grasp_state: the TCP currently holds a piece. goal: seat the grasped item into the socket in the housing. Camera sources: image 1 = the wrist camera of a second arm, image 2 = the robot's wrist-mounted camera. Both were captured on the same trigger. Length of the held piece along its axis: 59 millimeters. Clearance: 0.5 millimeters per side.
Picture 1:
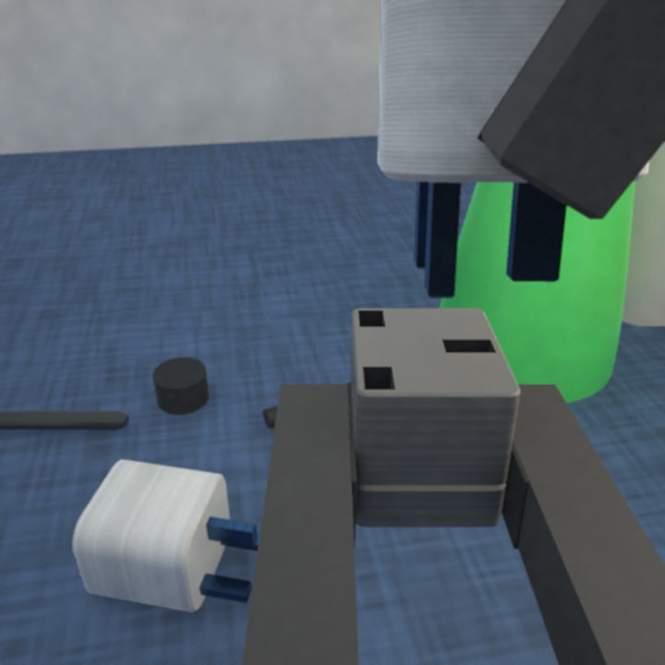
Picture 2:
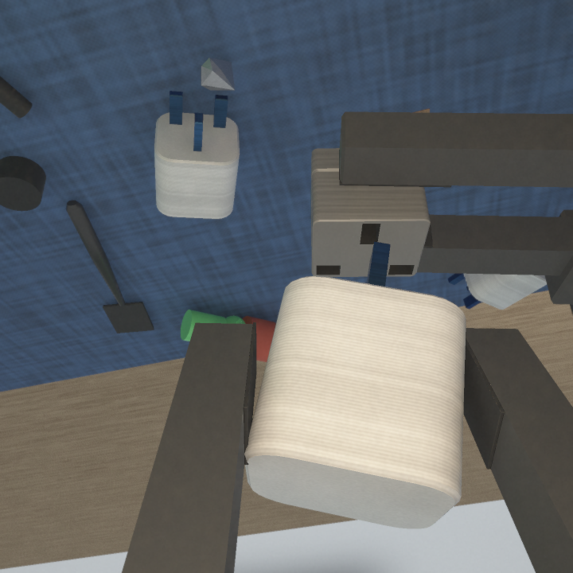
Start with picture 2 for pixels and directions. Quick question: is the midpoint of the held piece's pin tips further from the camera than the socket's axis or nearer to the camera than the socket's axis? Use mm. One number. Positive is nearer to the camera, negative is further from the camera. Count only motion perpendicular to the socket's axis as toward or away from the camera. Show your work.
Picture 2: tip at (375, 268), socket at (367, 250)
Picture 1: tip at (487, 279), socket at (427, 345)
Let g be the gap along the axis, d the offset away from picture 2's camera, and s the offset to the right in picture 2
s ≈ 1.8 mm
In picture 2 it looks 4.9 mm out along the axis: 0.79 g + 0.61 d = 4.9
In picture 1 it looks 9.3 mm across the axis (right is positive): -0.95 d + 0.31 s = 9.3
Solving: g = 13.3 mm, d = -9.2 mm
Answer: 9.2
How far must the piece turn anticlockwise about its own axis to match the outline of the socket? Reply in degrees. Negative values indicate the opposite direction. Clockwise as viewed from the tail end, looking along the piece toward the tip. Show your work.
Across its tip, its midline runs from (322, 259) to (430, 278)
Matched to the socket, that would run from (322, 261) to (430, 276)
So it's rolled about 2° clockwise
Answer: 2
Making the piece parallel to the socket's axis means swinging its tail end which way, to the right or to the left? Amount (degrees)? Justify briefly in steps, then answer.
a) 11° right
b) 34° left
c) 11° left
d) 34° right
Tip at (375, 268)
50 mm back along its center line: (349, 454)
If it were straight, that would be at (393, 459)
The difference has a component of 43.4 px to the left
At about 4.74 px/mm, that's 43.4 / 4.74 = 9.2 mm
Its tail end leans asin(9.2 / 50) = 11° that way, so its tip points to the right
Answer: a
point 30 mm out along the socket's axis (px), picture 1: (439, 181)
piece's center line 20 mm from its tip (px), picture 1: (496, 158)
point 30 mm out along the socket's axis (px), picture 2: (375, 342)
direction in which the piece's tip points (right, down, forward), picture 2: [0.20, -0.81, 0.55]
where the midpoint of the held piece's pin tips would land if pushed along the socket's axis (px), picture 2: (372, 229)
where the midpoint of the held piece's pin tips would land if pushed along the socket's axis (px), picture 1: (479, 346)
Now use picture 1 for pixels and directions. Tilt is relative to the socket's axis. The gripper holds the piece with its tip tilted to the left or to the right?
The tip is tilted to the right.
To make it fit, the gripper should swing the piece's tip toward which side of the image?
Left
